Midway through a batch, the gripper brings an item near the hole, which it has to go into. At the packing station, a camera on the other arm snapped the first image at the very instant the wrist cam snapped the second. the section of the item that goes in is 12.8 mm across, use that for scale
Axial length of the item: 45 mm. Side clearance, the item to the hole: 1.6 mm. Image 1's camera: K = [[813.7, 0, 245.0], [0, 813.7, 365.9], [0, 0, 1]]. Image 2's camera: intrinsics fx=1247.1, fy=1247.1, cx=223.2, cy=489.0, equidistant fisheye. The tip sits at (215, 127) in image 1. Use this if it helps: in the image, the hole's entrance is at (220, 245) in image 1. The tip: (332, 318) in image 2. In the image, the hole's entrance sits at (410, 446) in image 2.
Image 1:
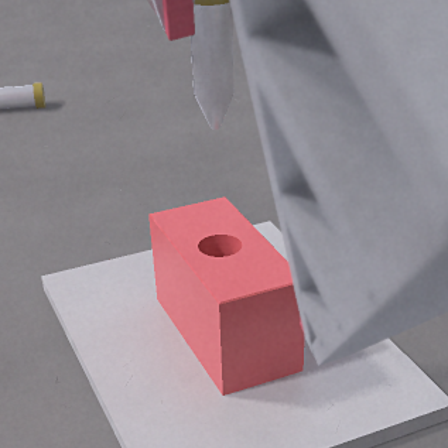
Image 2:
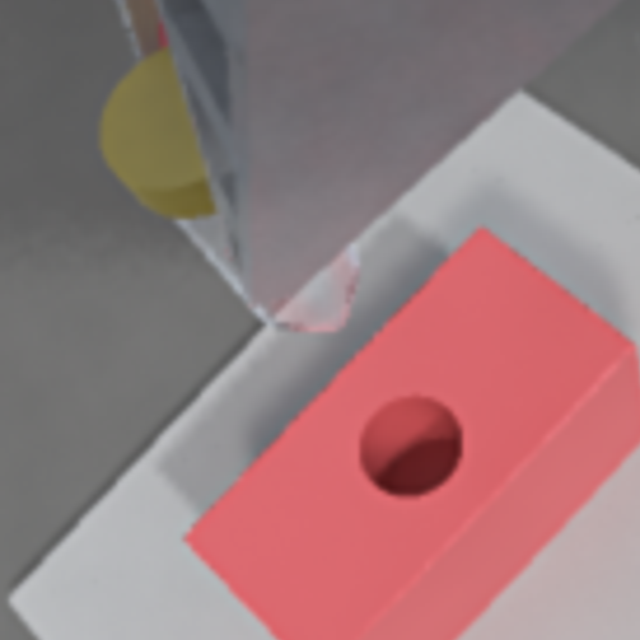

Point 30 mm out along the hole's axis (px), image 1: (217, 167)
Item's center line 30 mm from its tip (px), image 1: (211, 31)
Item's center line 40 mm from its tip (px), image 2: (201, 140)
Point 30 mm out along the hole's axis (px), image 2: (355, 371)
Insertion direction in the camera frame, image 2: [0.37, 0.28, 0.89]
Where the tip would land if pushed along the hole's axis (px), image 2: (420, 441)
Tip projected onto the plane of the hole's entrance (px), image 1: (220, 247)
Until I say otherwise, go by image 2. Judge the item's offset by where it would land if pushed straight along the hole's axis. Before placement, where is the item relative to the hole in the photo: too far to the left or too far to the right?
It's too far to the right.
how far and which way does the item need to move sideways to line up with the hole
1.5 mm left
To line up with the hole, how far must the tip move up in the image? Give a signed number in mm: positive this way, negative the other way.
-0.5
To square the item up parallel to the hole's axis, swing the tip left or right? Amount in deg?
0°
